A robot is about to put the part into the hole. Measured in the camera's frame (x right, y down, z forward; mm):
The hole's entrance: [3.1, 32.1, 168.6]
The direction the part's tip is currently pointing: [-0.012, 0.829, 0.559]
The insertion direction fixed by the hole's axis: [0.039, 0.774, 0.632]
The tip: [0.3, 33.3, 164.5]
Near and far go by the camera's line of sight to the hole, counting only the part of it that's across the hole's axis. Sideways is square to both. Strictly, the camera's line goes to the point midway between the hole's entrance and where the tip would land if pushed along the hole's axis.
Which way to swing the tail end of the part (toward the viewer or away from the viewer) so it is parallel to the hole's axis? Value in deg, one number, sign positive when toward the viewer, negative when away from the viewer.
5
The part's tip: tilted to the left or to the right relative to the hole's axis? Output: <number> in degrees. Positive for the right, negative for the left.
-3
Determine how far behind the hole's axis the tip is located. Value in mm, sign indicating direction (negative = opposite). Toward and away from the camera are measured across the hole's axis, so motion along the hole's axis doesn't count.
-4
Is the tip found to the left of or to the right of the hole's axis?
left
